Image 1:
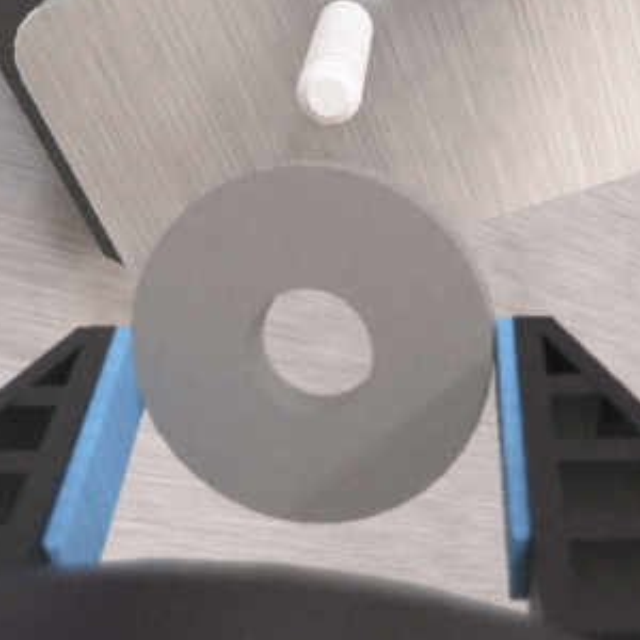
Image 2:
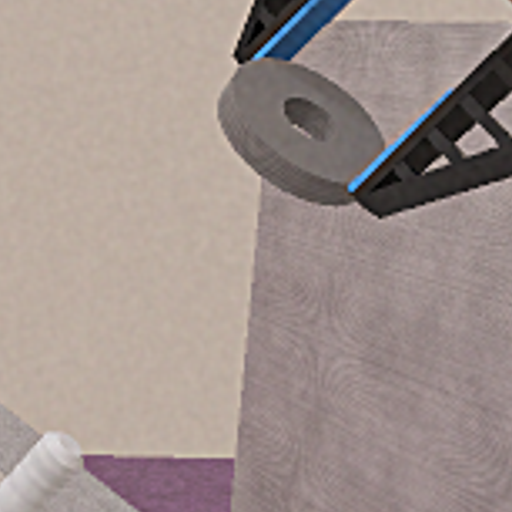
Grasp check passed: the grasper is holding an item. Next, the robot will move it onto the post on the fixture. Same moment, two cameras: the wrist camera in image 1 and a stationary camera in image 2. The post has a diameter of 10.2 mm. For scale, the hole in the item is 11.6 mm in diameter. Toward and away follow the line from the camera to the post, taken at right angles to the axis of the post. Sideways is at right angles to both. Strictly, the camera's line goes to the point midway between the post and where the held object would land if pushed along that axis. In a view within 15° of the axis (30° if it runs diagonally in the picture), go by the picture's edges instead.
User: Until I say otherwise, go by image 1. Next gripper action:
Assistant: Swing the item's rear end 9.8° to the right and 16.1° further from the camera, pivoting on its leading end. Shift the item 5.1 mm to the left and 4.3 mm further from the camera. Then slide it straight on.
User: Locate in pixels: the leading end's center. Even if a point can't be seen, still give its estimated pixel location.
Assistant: (322, 336)
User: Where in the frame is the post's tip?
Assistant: (328, 97)
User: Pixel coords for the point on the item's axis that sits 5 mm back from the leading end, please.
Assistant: (311, 349)
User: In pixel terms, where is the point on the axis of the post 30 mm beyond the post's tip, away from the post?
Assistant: (309, 172)
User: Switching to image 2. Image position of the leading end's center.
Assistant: (293, 142)
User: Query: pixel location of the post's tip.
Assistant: (69, 444)
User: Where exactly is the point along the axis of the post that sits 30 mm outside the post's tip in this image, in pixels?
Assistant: (162, 341)
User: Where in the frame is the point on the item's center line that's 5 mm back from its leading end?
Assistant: (306, 124)
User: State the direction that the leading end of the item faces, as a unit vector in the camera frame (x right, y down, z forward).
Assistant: [-0.41, 0.70, 0.59]
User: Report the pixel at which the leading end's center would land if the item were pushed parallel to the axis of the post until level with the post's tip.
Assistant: (47, 420)
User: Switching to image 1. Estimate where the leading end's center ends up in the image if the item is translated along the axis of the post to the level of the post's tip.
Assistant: (365, 78)
